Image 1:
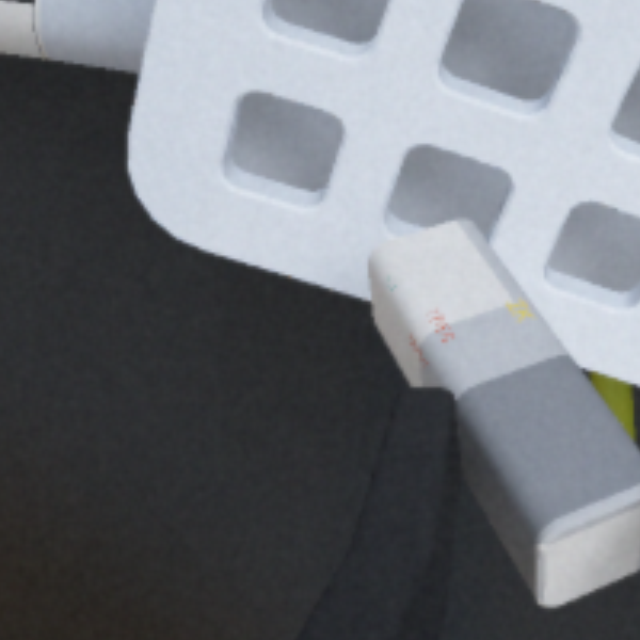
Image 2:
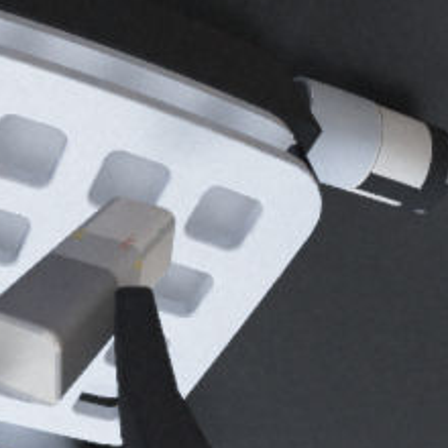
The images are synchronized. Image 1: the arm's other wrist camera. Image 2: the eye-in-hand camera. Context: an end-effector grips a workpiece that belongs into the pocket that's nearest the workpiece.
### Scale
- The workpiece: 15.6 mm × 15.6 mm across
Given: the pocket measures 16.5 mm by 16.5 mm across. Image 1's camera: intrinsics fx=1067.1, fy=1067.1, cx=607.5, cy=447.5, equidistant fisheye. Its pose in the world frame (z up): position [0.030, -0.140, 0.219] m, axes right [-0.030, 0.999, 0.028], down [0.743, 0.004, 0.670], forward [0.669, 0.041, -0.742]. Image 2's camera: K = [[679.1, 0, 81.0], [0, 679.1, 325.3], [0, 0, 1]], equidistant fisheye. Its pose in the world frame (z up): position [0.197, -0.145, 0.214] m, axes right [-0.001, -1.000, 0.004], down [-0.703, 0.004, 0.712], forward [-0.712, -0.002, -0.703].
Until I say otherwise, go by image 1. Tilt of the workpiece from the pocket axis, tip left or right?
Left
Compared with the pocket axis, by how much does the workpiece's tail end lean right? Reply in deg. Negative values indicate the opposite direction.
+30
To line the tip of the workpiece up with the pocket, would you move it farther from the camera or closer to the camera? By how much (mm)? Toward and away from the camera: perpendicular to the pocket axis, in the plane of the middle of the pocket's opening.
0 mm
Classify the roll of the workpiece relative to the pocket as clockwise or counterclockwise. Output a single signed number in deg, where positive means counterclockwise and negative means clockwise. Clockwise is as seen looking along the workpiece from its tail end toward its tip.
+22
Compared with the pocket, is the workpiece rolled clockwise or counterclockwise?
Counterclockwise
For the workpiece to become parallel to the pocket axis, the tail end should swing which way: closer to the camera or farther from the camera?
Closer
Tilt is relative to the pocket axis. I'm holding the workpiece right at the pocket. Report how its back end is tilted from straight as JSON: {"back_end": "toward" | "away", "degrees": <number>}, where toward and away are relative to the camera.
{"back_end": "away", "degrees": 2}
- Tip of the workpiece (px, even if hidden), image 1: (423, 273)
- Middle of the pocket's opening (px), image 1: (445, 205)
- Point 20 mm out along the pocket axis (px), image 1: (431, 278)
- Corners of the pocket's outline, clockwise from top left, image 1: (409, 141), (517, 177), (479, 265), (377, 233)
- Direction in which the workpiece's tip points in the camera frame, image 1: [-0.49, -0.69, 0.53]
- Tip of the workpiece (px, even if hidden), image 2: (140, 233)
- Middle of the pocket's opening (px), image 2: (129, 186)
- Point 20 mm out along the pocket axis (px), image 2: (135, 237)
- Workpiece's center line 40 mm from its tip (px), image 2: (46, 330)
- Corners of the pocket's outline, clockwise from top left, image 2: (111, 147), (176, 170), (146, 222), (84, 202)
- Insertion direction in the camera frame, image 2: [0.00, -0.71, 0.70]
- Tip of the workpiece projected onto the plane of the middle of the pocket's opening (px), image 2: (134, 185)
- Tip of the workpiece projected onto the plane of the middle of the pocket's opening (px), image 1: (437, 206)
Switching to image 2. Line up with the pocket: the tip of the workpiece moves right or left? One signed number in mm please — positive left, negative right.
+1
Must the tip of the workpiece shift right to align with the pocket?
No
